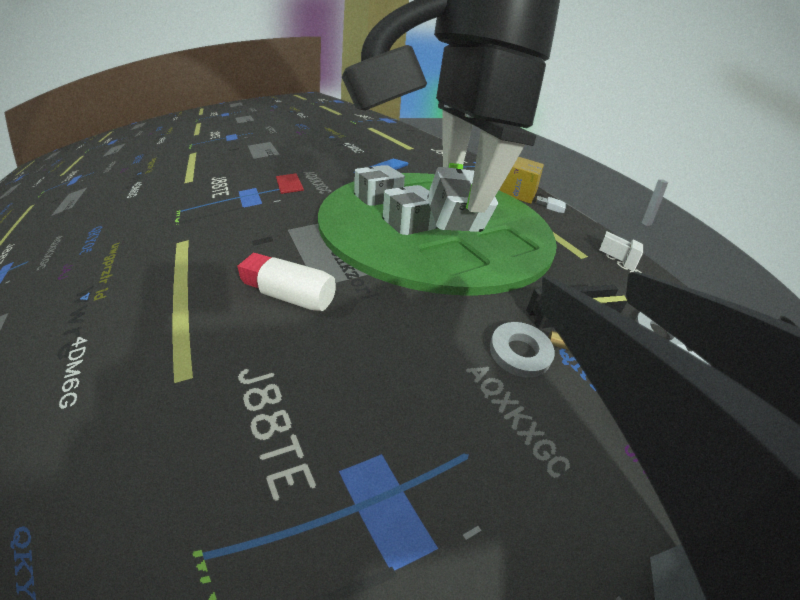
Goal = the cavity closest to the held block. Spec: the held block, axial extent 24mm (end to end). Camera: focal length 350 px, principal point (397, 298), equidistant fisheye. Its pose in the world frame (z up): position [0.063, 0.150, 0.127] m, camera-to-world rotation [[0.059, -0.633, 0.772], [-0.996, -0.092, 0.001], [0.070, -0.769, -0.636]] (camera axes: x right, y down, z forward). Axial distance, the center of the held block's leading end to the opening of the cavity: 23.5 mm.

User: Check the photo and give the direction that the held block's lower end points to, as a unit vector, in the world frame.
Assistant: [0.28, 0.15, -0.95]
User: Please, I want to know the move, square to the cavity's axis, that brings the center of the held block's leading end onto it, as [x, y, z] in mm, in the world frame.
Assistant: [-14.9, -1.5, 0.0]
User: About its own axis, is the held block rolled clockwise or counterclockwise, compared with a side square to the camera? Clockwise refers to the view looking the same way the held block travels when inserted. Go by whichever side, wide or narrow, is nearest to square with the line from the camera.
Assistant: counterclockwise
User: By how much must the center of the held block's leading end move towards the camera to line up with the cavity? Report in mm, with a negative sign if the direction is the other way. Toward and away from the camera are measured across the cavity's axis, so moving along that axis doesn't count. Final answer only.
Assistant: 14
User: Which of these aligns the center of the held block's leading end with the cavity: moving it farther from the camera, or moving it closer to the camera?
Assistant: closer
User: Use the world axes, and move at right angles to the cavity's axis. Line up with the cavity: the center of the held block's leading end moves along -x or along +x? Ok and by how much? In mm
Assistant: -x, 15 mm
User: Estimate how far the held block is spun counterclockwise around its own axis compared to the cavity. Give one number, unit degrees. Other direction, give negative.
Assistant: -19
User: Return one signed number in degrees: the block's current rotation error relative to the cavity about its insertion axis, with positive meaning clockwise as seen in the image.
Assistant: 19
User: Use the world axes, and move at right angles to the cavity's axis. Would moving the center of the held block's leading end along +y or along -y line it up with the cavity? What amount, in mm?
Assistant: -y, 2 mm
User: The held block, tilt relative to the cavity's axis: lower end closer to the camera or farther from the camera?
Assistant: farther
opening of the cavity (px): (453, 254)
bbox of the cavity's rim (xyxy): [417, 237, 489, 274]
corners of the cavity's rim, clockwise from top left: (417, 247), (457, 237), (489, 262), (448, 274)
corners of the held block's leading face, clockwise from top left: (425, 194), (470, 198), (485, 232), (437, 230)
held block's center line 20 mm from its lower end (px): (465, 190)
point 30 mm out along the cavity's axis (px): (461, 214)
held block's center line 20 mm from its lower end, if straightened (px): (459, 185)
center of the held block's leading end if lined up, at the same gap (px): (459, 223)
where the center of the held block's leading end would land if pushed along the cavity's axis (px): (449, 242)
